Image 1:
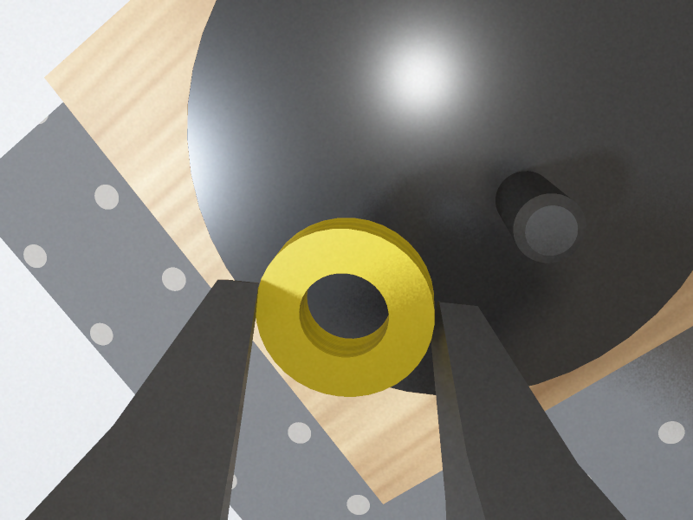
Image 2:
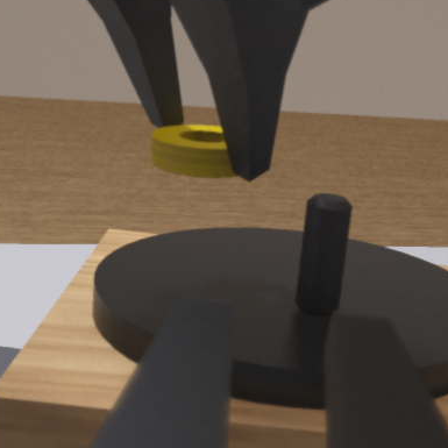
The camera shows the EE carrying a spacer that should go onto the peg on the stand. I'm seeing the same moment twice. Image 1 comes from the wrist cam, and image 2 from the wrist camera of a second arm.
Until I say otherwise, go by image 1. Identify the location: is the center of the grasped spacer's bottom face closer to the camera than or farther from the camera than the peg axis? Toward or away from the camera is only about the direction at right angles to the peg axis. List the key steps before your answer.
Image 1: leading end at (348, 299), peg at (551, 230)
Image 2: leading end at (204, 164), peg at (330, 197)
Let g be the gap along the axis, d the offset away from image 1's camera, and s the offset to the right in image 1
s ≈ -35.0 mm
In image 1 it looks -12.1 mm out along the axis: 0.29 g + 0.81 d + 0.51 s = -12.1
In image 2 it looks 4.8 mm out along the axis: 0.97 g - 0.22 d - 0.09 s = 4.8
Solving: g = 3.1 mm, d = 6.0 mm
Final answer: farther
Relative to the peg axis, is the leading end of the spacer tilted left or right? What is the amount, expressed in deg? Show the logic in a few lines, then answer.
Leading end at (348, 299)
10 mm back along its center line: (341, 322)
If it were straight, that would be at (342, 319)
The difference has a component of 1.1 px left
At about 6.29 px/mm, that's 1.1 / 6.29 = 0.2 mm
Its back end leans asin(0.2 / 10) = 1° that way, so its leading end points right
Final answer: right, 1 degree
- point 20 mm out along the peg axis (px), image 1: (578, 263)
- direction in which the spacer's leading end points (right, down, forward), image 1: [0.12, -0.29, 0.95]
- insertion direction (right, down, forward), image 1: [0.11, -0.26, 0.96]
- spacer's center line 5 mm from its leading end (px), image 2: (205, 145)
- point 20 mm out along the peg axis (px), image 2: (340, 120)
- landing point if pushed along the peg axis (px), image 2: (203, 174)
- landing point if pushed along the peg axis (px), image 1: (350, 294)
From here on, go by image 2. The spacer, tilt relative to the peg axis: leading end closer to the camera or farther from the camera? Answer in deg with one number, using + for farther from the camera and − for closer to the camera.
1
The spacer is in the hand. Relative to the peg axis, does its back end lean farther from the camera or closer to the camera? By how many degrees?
closer, 1 degree
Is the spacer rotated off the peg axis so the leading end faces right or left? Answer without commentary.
right
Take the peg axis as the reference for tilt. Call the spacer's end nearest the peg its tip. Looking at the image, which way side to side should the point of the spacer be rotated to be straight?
Left
